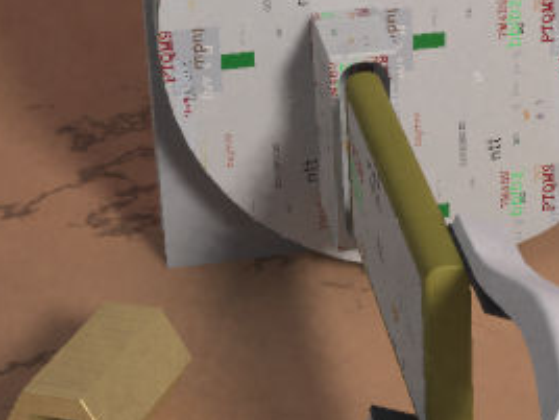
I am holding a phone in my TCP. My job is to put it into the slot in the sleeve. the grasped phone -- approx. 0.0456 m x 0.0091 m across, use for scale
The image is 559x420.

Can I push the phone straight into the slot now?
Yes. It's lined up and straight, so push it straight in.
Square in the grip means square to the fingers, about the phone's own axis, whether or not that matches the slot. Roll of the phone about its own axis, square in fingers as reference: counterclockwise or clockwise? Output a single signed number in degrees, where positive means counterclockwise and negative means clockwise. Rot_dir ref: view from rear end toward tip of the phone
24
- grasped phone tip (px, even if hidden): (365, 156)
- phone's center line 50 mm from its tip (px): (403, 250)
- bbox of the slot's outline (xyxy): [339, 61, 394, 241]
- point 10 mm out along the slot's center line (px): (374, 170)
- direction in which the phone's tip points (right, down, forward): [-0.23, -0.32, 0.92]
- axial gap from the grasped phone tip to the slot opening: 1.1 mm
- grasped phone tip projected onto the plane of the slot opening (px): (364, 154)
